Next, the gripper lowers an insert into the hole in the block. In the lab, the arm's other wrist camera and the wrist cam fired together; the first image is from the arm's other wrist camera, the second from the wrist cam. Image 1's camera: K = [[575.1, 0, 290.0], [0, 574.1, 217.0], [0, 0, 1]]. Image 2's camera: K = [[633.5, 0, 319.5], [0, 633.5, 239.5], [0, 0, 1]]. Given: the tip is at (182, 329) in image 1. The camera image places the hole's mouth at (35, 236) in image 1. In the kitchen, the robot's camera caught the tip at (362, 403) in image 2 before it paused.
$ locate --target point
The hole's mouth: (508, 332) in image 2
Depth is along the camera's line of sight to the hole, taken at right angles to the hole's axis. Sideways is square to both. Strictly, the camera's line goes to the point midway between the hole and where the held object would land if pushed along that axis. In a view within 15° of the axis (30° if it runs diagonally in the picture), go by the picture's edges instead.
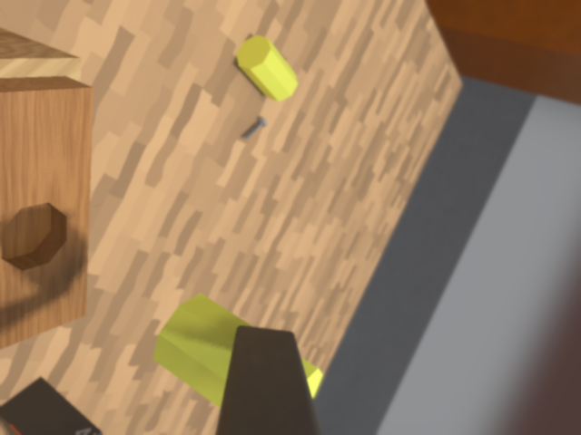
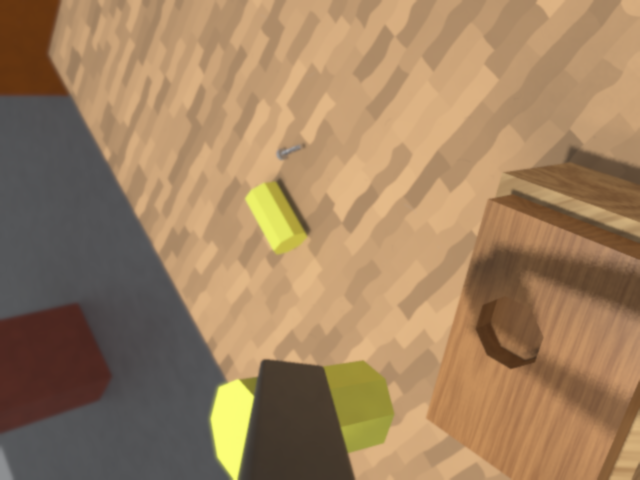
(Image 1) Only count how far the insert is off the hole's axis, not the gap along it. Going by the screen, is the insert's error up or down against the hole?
The error is up on the screen.
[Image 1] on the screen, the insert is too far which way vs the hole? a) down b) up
b
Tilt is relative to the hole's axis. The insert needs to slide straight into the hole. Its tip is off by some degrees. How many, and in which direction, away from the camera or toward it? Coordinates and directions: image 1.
10 degrees, toward the camera.
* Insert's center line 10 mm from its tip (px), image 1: (210, 348)
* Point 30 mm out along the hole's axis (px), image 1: (88, 273)
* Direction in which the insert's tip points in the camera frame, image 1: [-0.82, -0.44, 0.36]
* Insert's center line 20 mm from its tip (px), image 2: (302, 416)
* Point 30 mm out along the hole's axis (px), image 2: (457, 357)
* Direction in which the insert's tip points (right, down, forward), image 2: [0.77, 0.01, 0.64]
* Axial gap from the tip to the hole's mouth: 71.1 mm
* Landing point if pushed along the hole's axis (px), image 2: (503, 335)
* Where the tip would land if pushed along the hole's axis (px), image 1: (38, 231)
